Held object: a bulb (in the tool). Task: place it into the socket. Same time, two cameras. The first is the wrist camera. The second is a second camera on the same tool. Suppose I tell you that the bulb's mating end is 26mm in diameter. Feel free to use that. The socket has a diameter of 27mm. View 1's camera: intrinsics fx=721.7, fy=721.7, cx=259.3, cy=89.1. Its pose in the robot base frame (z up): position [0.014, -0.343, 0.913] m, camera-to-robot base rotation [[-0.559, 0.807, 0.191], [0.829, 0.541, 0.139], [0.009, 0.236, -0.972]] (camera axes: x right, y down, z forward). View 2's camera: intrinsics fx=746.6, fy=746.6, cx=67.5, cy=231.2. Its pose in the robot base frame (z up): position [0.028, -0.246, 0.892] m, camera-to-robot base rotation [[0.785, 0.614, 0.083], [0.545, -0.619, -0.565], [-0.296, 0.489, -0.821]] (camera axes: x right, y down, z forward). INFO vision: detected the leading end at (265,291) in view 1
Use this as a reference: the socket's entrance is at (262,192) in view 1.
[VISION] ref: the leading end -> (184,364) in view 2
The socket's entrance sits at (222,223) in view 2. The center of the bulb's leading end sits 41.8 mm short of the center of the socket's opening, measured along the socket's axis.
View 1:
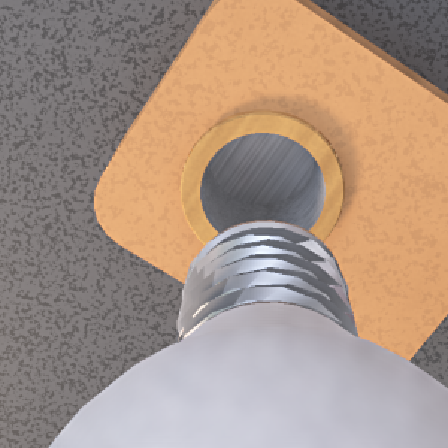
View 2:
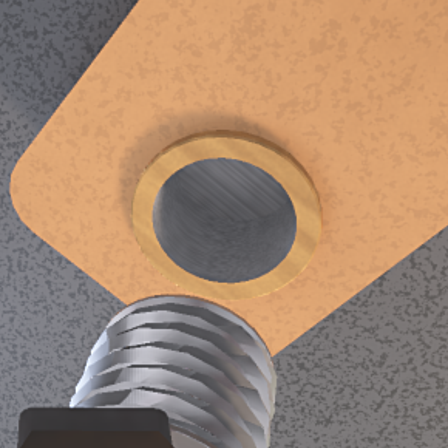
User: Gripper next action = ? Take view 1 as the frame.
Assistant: It's lined up and straight, so push it straight in.
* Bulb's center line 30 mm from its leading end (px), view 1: (269,419)
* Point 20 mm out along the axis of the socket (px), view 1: (264,232)
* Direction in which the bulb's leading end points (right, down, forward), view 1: [-0.01, -0.23, 0.97]
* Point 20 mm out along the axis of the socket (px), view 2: (207,280)
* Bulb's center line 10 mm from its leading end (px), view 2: (172,411)
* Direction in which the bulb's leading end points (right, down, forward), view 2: [0.30, -0.49, 0.82]
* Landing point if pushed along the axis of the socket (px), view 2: (221,223)
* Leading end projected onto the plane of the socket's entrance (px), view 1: (262,192)
